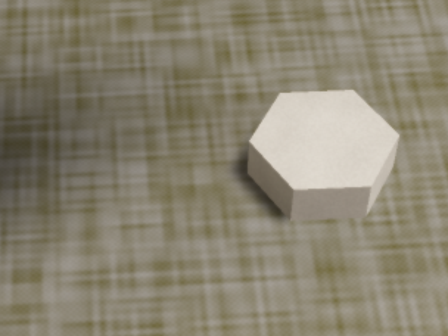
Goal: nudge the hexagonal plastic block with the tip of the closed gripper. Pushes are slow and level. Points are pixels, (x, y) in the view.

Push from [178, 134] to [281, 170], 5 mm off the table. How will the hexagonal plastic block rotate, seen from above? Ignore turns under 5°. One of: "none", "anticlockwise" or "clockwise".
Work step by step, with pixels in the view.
In the view, it goes mostly right.
The center of mass is at [322, 154]. Projected to the push's height, it's at [321, 158].
The push's line passes below the center of mass.
Pushing right, below the center of mass, turns it counterclockwise.
Answer: anticlockwise
